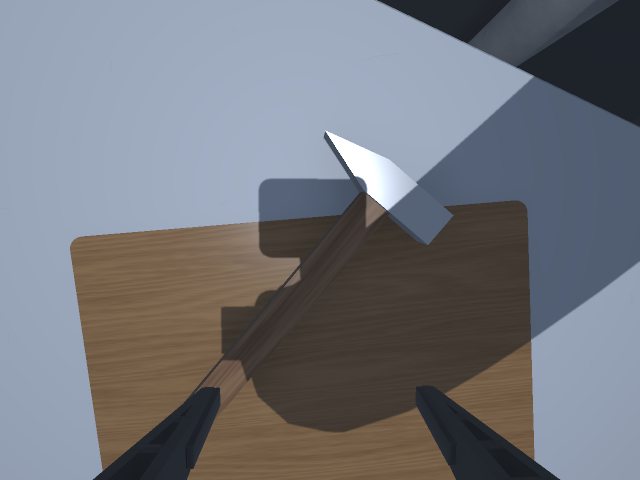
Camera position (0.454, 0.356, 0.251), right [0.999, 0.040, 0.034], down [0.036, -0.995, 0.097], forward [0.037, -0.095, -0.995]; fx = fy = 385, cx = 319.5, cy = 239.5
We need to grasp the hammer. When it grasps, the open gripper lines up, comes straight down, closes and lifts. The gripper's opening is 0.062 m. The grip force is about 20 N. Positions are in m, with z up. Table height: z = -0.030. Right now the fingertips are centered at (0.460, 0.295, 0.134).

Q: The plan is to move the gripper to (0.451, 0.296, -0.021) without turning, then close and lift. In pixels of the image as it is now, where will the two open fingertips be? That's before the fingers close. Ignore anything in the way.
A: (256, 285) and (343, 285)

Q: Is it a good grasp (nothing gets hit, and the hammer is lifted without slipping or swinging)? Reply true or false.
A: false
